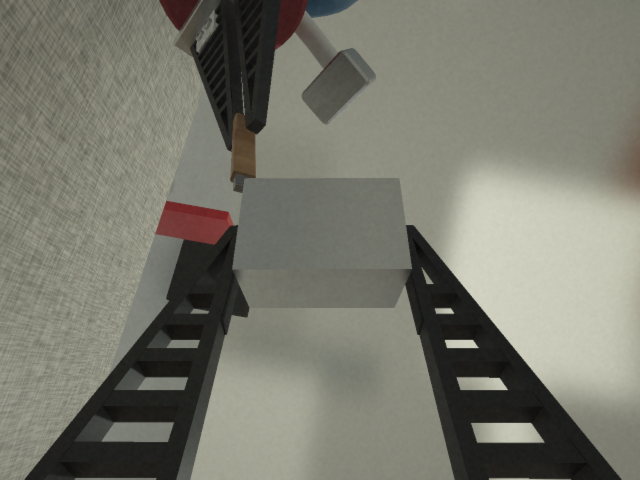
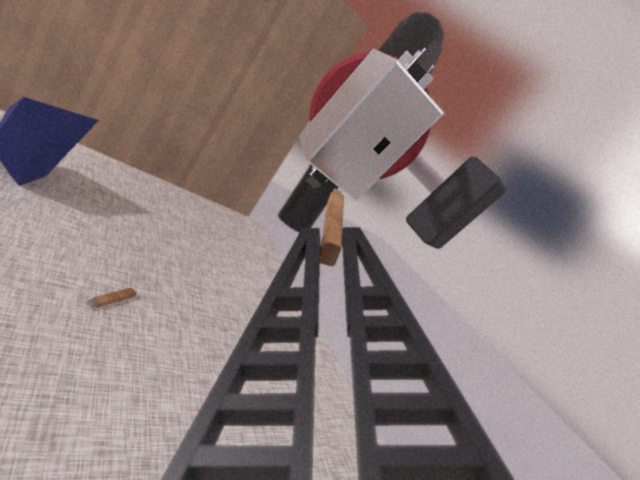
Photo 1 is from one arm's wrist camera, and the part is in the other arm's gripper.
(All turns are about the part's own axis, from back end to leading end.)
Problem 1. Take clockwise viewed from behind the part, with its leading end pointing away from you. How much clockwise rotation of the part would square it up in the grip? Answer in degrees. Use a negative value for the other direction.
-18.4

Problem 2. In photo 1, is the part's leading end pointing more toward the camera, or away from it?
toward

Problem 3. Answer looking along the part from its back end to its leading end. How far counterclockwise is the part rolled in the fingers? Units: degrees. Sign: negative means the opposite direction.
-18.4

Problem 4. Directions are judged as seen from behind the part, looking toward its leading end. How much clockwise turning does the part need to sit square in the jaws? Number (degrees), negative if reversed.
-18.4

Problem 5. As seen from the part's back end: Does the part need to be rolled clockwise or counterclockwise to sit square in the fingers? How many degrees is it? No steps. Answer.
18.4° counterclockwise
